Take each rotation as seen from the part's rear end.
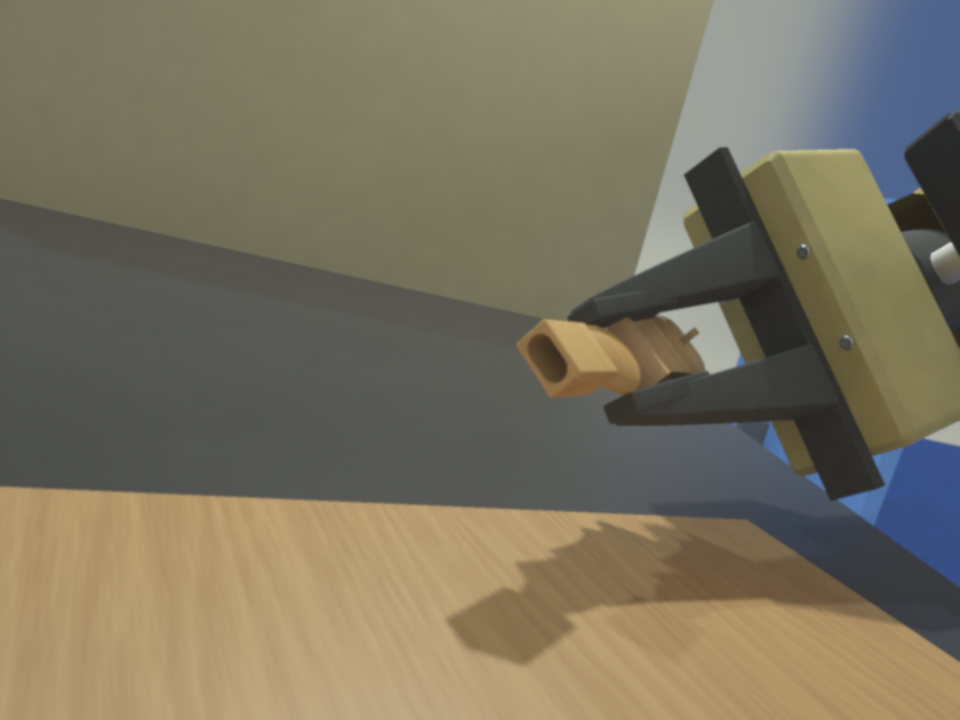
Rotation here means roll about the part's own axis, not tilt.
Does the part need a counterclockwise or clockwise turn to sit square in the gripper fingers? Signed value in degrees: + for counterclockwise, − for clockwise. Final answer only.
+14

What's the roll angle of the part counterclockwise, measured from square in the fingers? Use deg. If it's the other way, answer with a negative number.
-14
